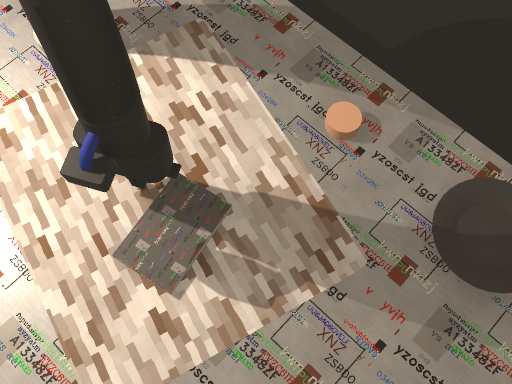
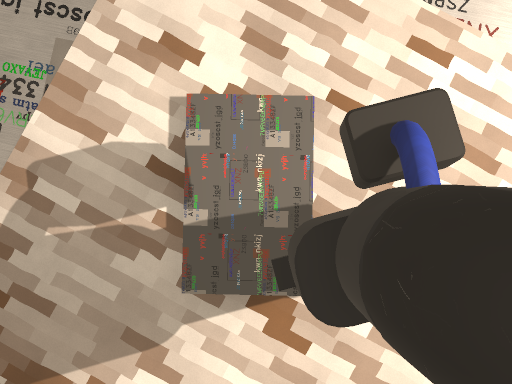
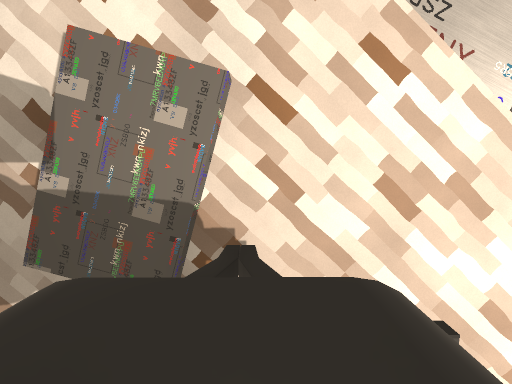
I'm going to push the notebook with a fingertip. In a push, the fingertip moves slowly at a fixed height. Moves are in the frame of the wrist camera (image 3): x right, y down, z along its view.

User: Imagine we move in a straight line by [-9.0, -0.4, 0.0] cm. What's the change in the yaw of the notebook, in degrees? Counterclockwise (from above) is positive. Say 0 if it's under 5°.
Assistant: -38

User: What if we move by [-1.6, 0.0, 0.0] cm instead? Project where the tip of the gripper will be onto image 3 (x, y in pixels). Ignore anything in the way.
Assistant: [214, 254]

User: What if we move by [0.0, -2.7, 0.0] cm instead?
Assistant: [240, 207]
